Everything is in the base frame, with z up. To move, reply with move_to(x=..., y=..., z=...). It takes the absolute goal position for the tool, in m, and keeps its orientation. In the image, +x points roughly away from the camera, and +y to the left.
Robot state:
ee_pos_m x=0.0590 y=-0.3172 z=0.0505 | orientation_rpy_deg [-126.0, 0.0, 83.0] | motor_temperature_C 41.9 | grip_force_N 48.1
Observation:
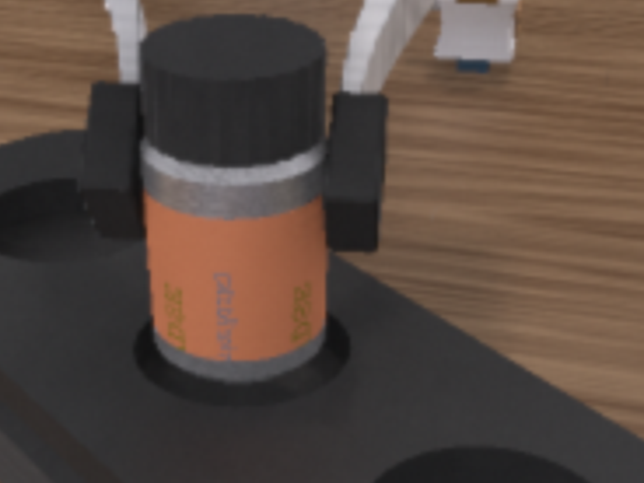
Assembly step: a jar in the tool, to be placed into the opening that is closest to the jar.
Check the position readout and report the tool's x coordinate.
0.0590 m
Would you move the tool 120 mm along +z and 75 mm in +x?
move_to(x=0.1340, y=-0.3172, z=0.1705)
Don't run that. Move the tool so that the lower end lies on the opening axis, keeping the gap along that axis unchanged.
move_to(x=0.0619, y=-0.3174, z=0.0505)
